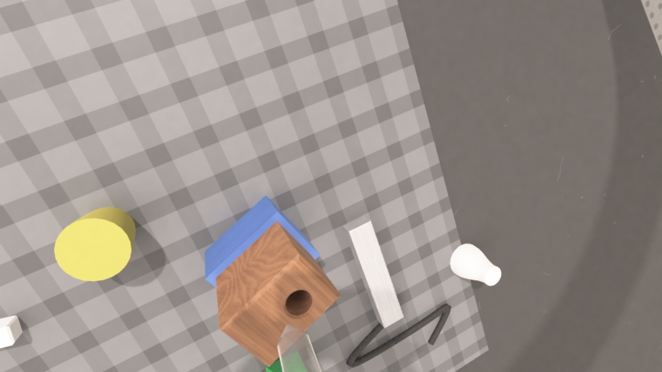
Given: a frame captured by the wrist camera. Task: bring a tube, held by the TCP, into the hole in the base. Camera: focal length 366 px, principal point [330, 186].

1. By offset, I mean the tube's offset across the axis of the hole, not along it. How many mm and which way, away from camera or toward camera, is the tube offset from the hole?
5.3 mm toward the camera.
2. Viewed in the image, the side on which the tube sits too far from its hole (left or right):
Left
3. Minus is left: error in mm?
-8.0 mm
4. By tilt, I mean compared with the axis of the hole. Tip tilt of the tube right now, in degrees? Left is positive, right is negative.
-3.2°
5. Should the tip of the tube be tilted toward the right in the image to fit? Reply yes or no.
no
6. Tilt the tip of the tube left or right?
Left
